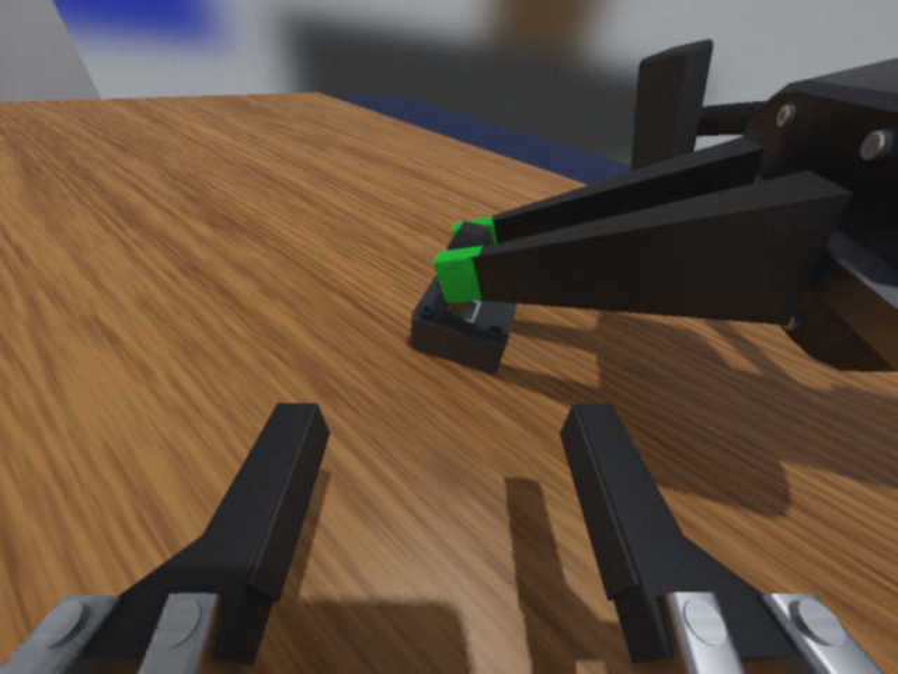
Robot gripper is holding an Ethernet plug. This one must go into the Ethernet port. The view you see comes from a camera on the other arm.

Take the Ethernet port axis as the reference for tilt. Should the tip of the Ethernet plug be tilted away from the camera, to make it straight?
Yes

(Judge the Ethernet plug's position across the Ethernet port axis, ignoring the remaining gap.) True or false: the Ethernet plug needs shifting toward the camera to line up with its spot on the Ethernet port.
False

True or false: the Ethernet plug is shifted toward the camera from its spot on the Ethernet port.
True

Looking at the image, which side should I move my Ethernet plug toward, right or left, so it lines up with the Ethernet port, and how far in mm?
Right, 3.6 mm
